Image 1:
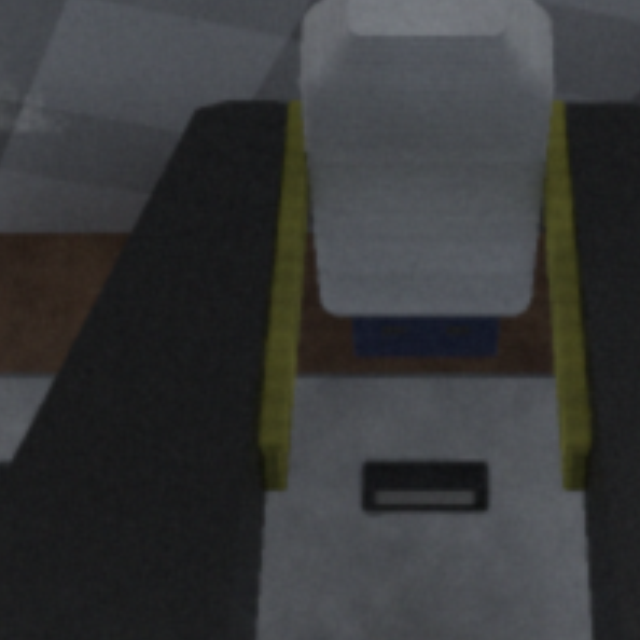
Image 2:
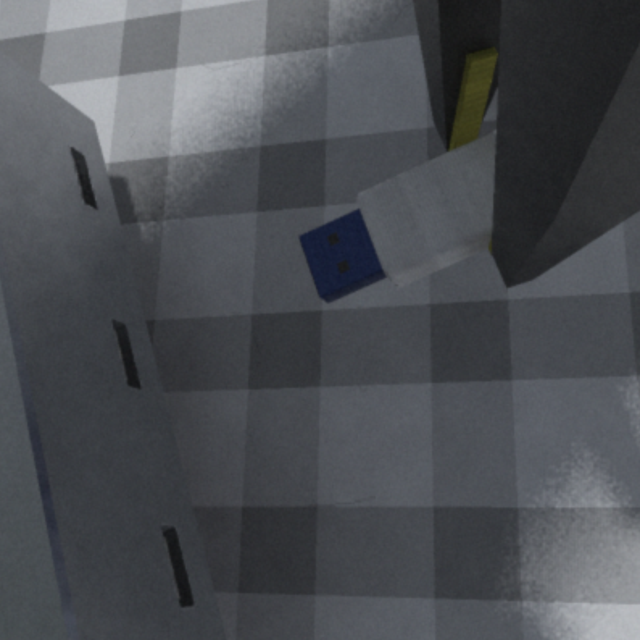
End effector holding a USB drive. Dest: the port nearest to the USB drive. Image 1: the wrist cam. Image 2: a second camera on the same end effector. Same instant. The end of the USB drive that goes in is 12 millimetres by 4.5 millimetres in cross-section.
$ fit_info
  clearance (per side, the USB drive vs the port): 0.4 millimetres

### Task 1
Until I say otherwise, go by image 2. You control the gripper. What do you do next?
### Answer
It's lined up and straight, so push it straight in.
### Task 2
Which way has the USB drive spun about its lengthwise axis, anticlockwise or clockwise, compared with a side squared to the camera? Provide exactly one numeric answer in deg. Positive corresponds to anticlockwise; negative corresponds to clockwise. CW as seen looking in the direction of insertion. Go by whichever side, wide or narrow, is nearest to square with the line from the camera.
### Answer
-22
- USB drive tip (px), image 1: (425, 333)
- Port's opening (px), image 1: (425, 486)
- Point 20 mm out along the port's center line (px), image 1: (425, 409)
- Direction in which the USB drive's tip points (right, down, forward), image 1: [-0.02, 0.58, 0.82]
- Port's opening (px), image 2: (126, 354)
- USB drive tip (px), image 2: (312, 270)
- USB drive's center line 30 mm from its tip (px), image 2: (473, 197)
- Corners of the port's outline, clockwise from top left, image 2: (110, 317), (125, 324), (141, 390), (126, 385)
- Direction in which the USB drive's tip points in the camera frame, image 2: [-0.90, 0.41, 0.14]
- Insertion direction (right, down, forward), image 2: [-0.90, 0.41, 0.14]
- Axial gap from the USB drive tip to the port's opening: 36.7 mm
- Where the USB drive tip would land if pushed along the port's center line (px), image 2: (126, 354)
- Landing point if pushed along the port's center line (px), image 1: (425, 486)
